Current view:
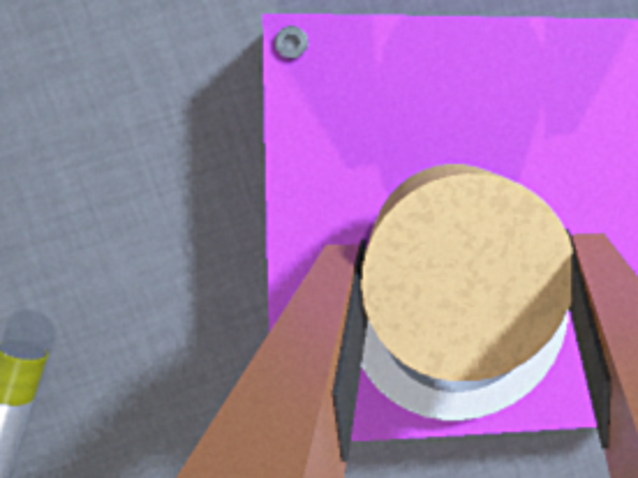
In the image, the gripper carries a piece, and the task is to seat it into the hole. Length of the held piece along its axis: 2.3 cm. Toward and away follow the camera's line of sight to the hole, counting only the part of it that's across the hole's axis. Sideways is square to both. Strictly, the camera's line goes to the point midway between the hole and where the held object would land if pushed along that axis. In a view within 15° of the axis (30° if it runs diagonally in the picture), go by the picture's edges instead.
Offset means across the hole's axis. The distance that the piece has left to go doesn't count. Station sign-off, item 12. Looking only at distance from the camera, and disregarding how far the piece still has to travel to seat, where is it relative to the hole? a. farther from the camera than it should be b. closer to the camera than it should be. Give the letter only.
b
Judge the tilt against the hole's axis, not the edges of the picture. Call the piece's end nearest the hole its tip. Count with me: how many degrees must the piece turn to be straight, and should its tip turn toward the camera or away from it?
2 degrees, away from the camera.
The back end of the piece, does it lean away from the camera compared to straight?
Yes
